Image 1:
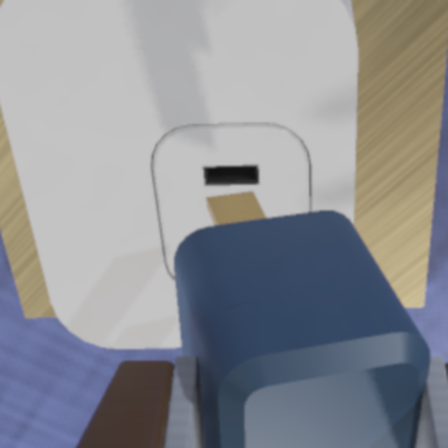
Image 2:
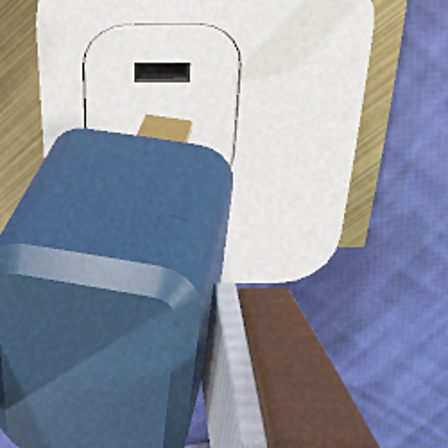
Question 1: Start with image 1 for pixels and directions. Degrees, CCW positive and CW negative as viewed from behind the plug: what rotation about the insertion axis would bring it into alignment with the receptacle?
2°
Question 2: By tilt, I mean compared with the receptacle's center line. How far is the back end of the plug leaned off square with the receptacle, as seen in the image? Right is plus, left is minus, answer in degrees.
15°
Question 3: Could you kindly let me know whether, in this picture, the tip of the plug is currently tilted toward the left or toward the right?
The tip is tilted toward the left.
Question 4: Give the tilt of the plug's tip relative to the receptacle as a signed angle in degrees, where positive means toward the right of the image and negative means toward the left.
-15°
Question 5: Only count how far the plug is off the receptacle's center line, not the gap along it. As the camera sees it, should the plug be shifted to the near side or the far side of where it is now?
the far side
